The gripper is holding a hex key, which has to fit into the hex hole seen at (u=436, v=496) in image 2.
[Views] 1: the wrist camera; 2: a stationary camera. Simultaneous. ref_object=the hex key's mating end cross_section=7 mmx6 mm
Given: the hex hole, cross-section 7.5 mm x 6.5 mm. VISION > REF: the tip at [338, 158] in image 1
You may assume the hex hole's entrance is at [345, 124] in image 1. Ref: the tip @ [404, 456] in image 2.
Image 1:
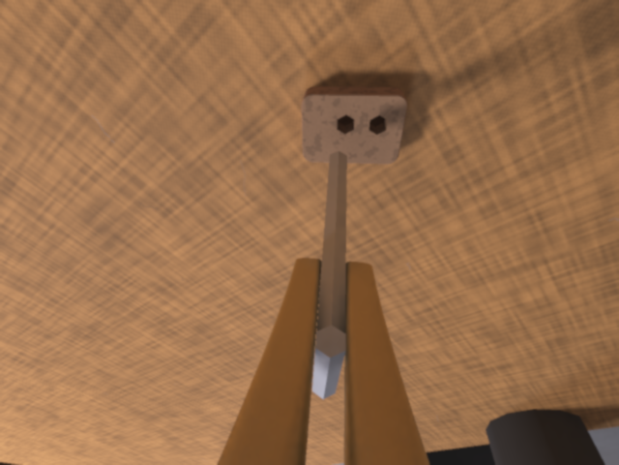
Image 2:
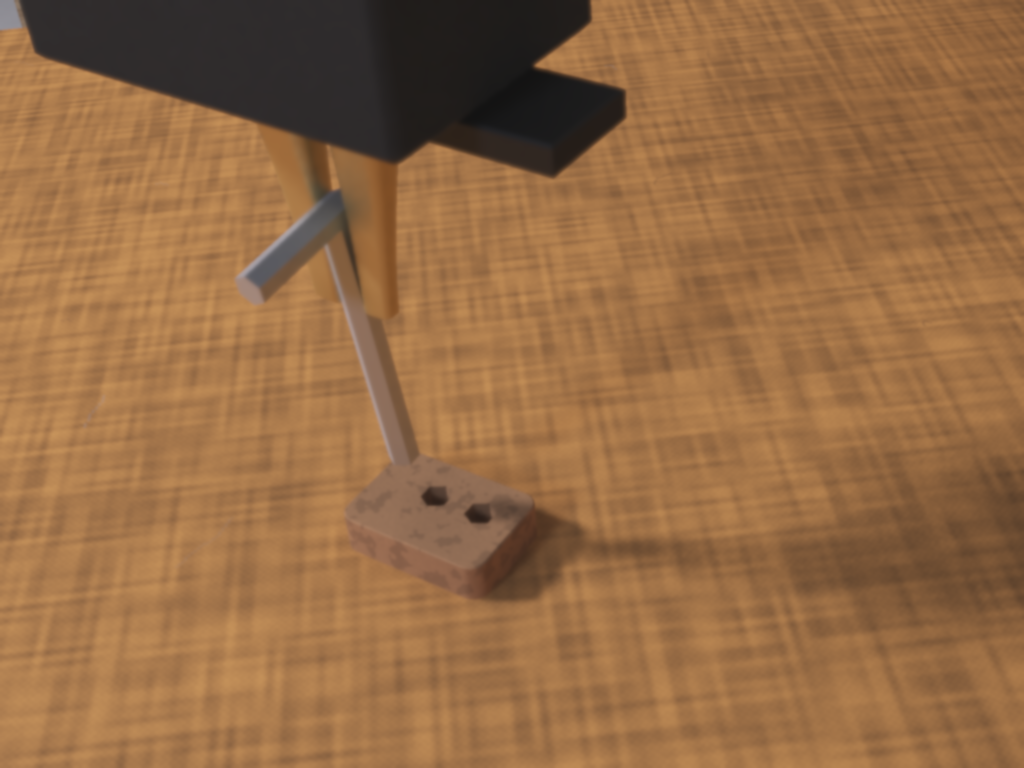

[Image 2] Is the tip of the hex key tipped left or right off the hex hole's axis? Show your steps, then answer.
Tip at [404, 456]
50 mm back along its center line: [354, 286]
If it were straight, that would be at [375, 267]
The difference has a component of 23.0 px left
At about 5.08 px/mm, that's 23.0 / 5.08 = 4.5 mm
Its back end leans asin(4.5 / 50) = 5° that way, so its tip points right
So: Right
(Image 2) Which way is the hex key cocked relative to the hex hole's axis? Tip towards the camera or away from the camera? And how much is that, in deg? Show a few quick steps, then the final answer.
If it were straight, the hex key would be seen about 49° from end-on
It's seen about 44° from end-on
Its back end leans 49 - 44 = 5° towards the camera, so its tip points away from the camera
So: Away, 5 degrees
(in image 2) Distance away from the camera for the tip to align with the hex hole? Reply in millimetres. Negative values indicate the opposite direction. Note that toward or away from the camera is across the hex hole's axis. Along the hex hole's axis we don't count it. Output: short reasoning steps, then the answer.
Image 2: tip at [404, 456], hex hole at [436, 496]
Image 1: tip at [338, 158], hex hole at [345, 124]
Let g be the gap along the axis, d the offset away from image 2's camera, and s the offset to the right in image 2
s ≈ -5.7 mm
In image 2 it looks 9.6 mm out along the axis: 0.74 g + 0.67 d + 0.01 s = 9.6
In image 1 it looks 11.2 mm out along the axis: 0.36 g - 0.74 d - 0.57 s = 11.2
Solving: g = 15.8 mm, d = -3.1 mm
So: +3.1
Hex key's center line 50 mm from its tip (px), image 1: [332, 275]
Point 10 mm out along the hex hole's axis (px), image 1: [345, 135]
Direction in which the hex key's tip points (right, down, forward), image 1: [0.09, -0.74, 0.67]
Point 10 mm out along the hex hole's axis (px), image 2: [432, 463]
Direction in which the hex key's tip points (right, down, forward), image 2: [0.14, 0.70, 0.70]
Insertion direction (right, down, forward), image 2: [0.07, 0.78, 0.62]
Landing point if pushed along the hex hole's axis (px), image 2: [413, 508]
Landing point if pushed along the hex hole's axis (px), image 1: [338, 139]
